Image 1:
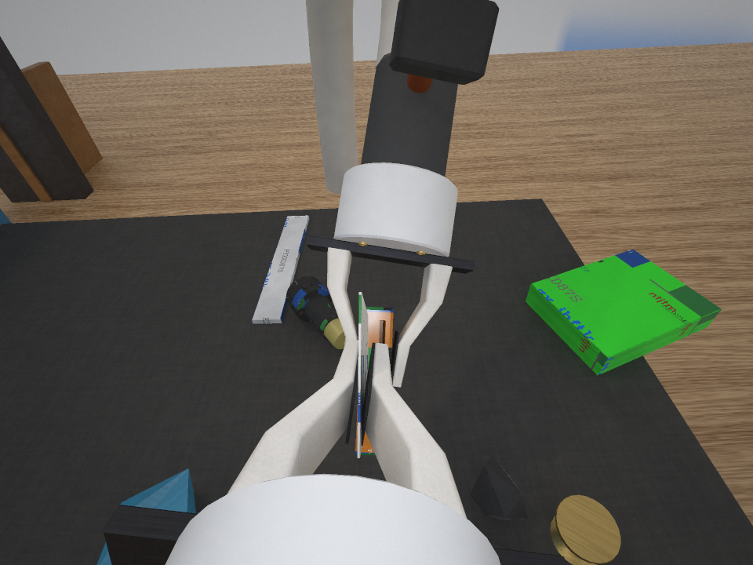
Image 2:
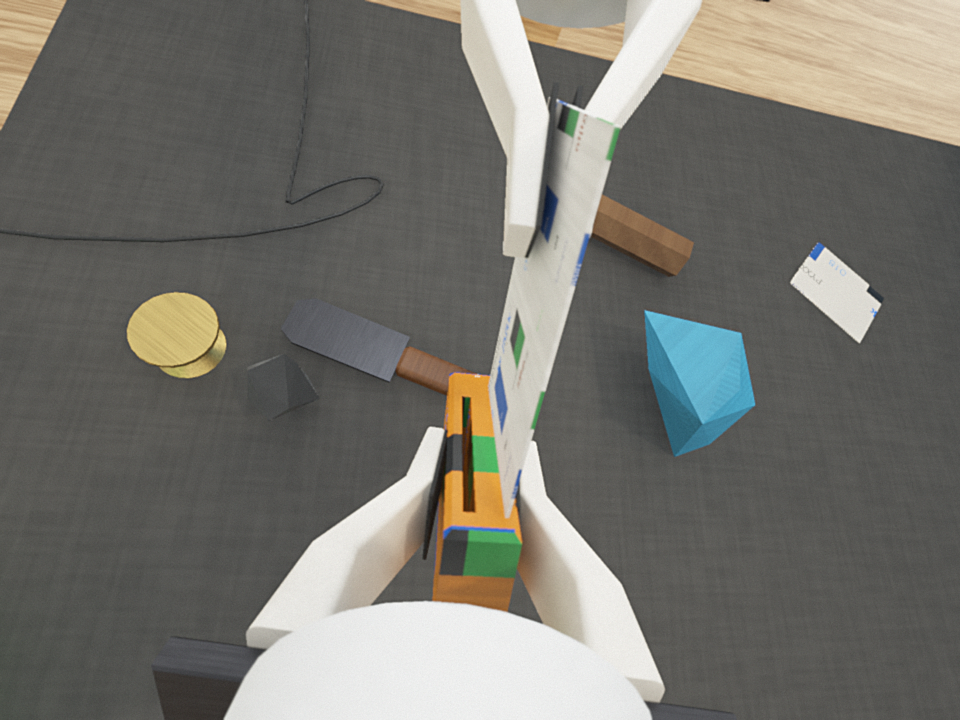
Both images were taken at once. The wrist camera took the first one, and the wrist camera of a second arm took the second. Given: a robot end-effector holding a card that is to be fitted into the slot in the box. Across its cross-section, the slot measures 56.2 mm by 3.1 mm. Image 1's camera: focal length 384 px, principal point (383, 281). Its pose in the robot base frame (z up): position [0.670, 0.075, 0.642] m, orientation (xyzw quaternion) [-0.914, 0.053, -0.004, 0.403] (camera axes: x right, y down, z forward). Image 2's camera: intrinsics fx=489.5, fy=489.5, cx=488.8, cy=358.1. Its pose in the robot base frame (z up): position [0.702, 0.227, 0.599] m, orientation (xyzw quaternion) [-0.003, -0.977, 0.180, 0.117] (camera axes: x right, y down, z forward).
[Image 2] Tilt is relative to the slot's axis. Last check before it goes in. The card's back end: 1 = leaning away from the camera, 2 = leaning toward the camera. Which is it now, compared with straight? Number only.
2
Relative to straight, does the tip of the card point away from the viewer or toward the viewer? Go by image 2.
away
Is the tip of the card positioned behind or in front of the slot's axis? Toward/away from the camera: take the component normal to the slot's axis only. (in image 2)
In front
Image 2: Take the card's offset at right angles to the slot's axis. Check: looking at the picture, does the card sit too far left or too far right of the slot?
Too far right
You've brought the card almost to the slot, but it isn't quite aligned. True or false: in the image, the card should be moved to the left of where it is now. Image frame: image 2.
True
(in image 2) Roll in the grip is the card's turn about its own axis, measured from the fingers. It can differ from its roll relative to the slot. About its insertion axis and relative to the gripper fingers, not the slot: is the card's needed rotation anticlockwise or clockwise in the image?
clockwise
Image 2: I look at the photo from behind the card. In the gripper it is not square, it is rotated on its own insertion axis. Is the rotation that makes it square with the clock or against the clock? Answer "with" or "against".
with
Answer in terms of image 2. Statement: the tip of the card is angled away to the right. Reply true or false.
false
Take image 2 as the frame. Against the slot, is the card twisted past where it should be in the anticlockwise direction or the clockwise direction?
anticlockwise
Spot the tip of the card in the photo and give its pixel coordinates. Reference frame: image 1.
(367, 364)
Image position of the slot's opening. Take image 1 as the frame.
(380, 370)
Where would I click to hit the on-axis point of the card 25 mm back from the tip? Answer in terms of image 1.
(365, 366)
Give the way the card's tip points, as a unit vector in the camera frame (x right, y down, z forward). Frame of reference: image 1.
[-0.01, 0.19, 0.98]
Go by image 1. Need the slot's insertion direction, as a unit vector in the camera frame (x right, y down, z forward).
[-0.04, 0.07, 1.00]
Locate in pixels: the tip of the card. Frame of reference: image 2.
(496, 442)
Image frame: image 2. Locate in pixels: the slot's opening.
(467, 443)
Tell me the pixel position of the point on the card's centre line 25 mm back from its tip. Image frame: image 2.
(514, 368)
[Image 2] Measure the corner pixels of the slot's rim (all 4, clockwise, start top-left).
(461, 395), (470, 396), (475, 512), (463, 511)
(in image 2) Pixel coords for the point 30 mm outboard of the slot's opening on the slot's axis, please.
(480, 350)
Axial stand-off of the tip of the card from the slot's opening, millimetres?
4 mm
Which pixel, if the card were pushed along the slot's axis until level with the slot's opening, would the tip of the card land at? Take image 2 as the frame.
(494, 453)
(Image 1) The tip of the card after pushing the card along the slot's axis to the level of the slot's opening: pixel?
(367, 363)
